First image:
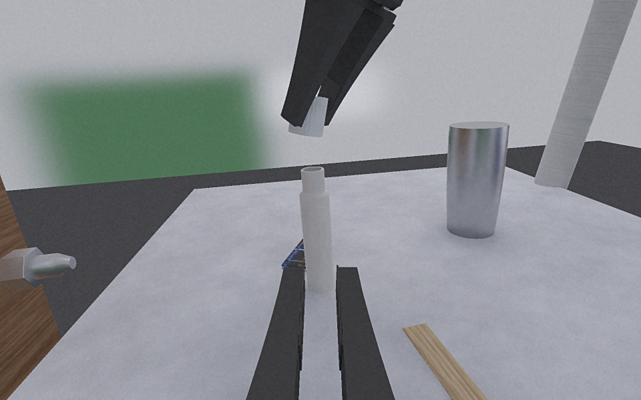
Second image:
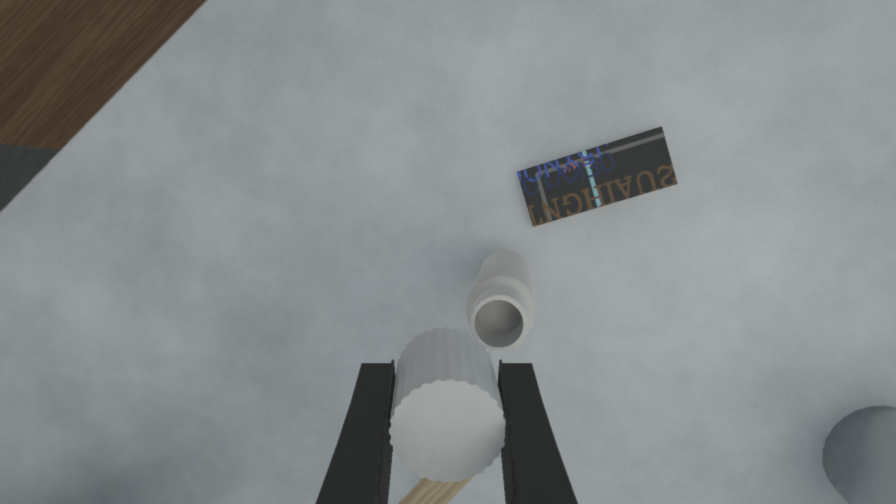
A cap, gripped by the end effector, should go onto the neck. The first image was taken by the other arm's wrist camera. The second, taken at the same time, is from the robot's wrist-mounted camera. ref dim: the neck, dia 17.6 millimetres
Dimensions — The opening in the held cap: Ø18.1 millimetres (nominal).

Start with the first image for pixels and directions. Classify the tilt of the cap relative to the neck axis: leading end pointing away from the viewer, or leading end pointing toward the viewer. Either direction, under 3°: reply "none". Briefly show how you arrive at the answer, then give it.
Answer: If it were straight, the cap would be seen about 82° from end-on
It's seen about 84° from end-on
Its tail end leans 84 - 82 = 2° away from the viewer, so its leading end points toward the viewer
Answer: none

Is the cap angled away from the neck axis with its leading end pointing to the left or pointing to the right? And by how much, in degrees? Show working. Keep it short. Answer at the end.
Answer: Leading end at [305, 133]
10 mm back along its center line: [307, 119]
If it were straight, that would be at [304, 119]
The difference has a component of 3.2 px to the right
At about 1.46 px/mm, that's 3.2 / 1.46 = 2.2 mm
Its tail end leans asin(2.2 / 10) = 13° that way, so its leading end points to the left
Answer: Left, 13°

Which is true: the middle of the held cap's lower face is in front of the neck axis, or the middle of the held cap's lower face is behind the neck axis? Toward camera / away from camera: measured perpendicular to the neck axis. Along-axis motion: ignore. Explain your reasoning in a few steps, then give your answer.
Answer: The first image: leading end at [305, 133], neck at [312, 169]
The second image: leading end at [444, 371], neck at [498, 323]
Let g be the gap along the axis, d the offset away from the first image's camera, and s the offset to the right in the first image
s ≈ -3.1 mm
In the first image it looks 24.8 mm out along the axis: 0.97 g + 0.24 d = 24.8
In the second image it looks 13.5 mm out along the axis: 0.24 g - 0.68 d + 0.7 s = 13.5
Solving: g = 28.8 mm, d = -12.9 mm
Answer: In front

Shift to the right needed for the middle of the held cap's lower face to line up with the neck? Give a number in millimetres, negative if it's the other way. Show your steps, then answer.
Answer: Leading end at [305, 133], neck at [312, 169]
Gap along the axis ≈ 28.7 mm
Pushed straight on, it lands at [308, 173]
Its miss has a component of 4.2 px to the left
Scale that way ≈ 1.35 px/mm
Offset = 4.2 / 1.35 = 3.1 mm
Answer: 3.1
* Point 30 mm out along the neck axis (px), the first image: [309, 129]
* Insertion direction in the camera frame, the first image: [0.07, 0.94, 0.32]
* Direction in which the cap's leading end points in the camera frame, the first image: [-0.15, 0.94, 0.29]
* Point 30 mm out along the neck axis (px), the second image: [495, 353]
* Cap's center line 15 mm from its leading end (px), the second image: [446, 404]
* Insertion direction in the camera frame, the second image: [0.12, -0.11, 0.99]
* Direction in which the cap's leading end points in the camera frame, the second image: [-0.03, -0.27, 0.96]
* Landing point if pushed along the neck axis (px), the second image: [457, 341]

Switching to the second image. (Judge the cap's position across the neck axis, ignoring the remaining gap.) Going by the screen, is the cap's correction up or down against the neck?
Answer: The correction is up on the screen.

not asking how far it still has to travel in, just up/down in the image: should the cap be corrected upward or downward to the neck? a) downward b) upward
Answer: b
